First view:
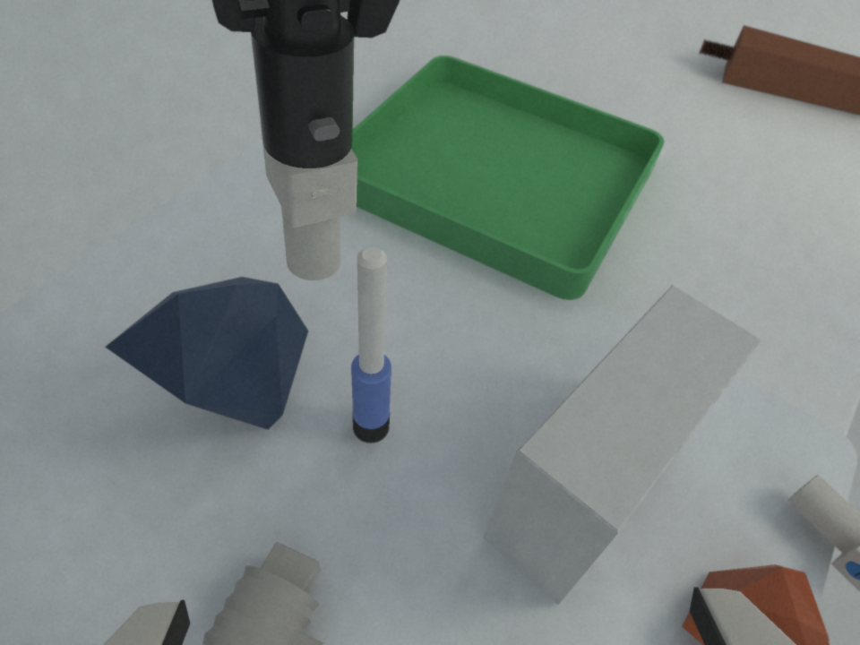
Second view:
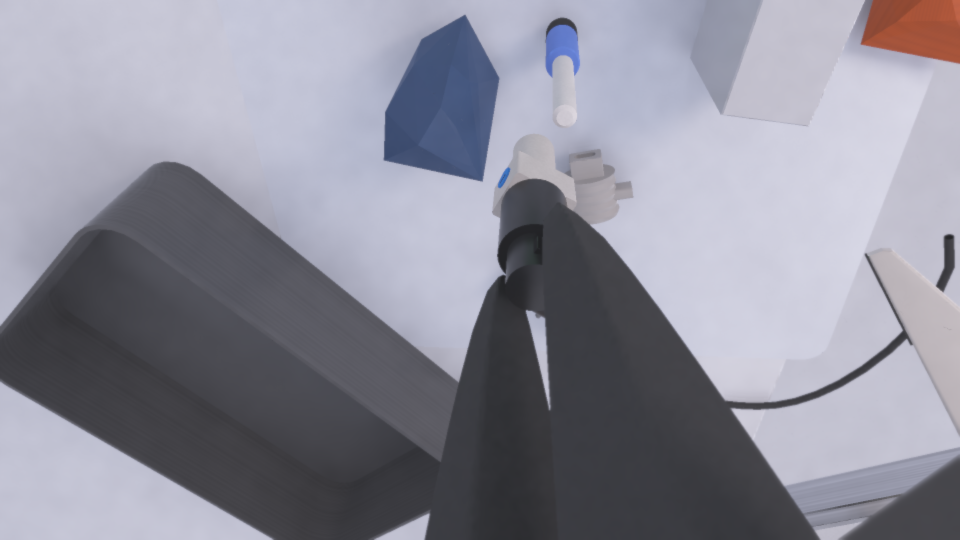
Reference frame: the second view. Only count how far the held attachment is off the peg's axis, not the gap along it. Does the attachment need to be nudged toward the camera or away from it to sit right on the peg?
Toward it
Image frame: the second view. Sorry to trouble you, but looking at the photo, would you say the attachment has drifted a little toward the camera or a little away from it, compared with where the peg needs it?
away
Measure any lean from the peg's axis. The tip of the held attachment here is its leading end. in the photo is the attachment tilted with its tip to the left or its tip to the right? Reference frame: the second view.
left
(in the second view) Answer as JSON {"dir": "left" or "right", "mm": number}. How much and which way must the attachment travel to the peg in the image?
{"dir": "right", "mm": 10.2}
